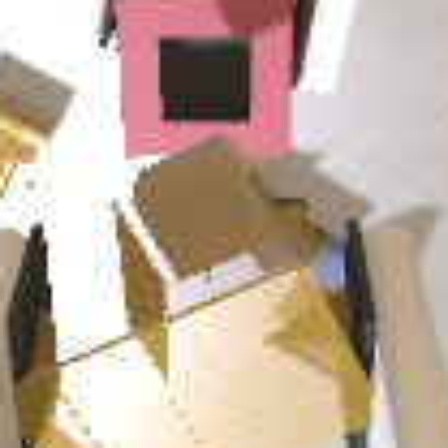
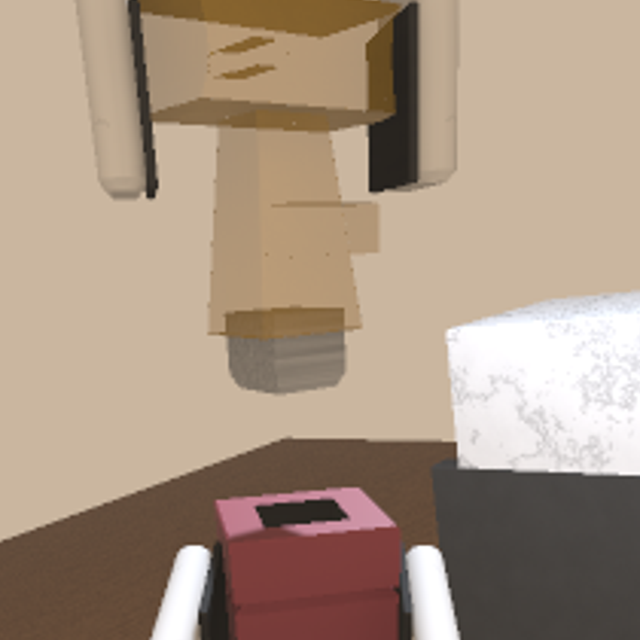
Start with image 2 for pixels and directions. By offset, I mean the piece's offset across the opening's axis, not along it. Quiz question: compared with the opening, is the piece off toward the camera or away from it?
Away from it

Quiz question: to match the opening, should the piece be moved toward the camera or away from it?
Toward it

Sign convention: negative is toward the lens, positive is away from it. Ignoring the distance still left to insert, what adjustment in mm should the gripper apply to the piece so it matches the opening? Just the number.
-7.2

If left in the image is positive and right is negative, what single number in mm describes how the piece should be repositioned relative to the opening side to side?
-0.7 mm

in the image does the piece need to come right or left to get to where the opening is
right
